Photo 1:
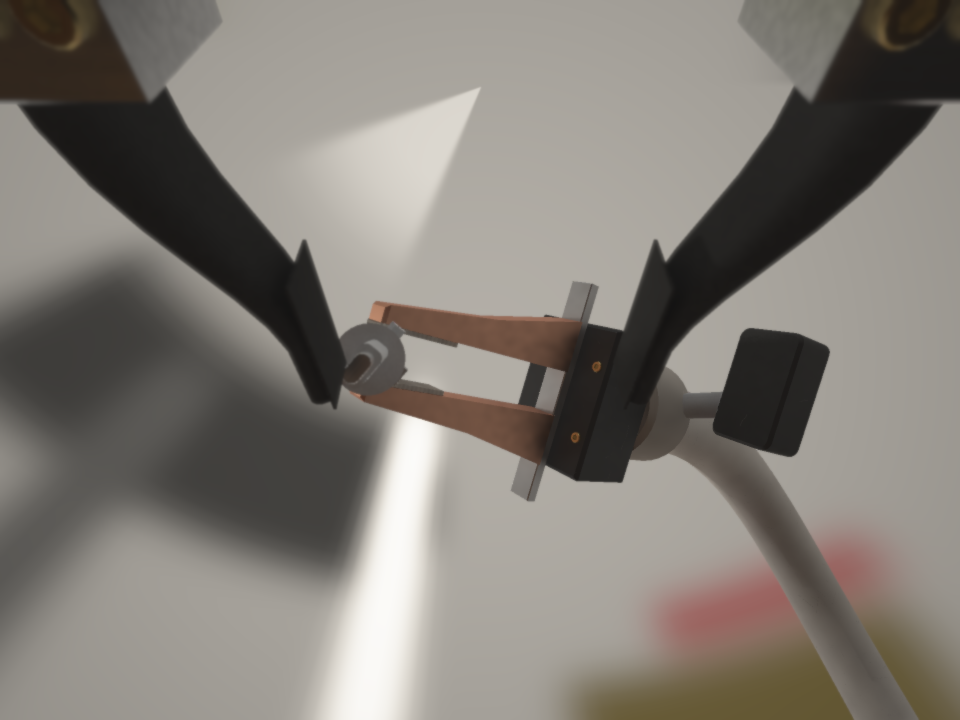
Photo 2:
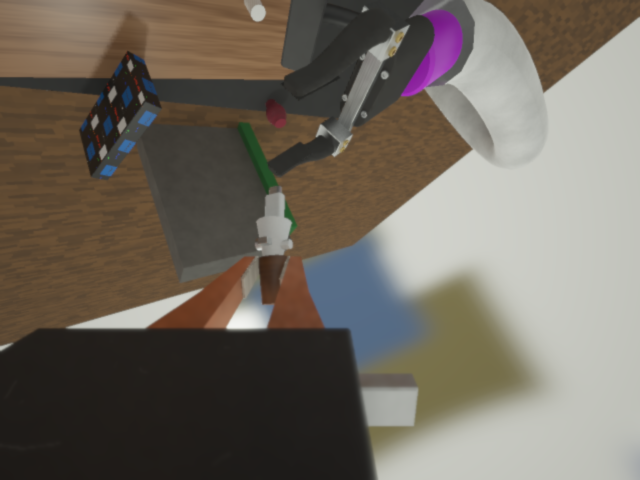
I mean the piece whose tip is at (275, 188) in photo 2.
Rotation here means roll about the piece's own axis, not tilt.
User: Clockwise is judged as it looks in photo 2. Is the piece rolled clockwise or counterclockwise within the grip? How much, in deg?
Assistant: Counterclockwise, 24 degrees
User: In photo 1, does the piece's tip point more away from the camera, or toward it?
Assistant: Toward
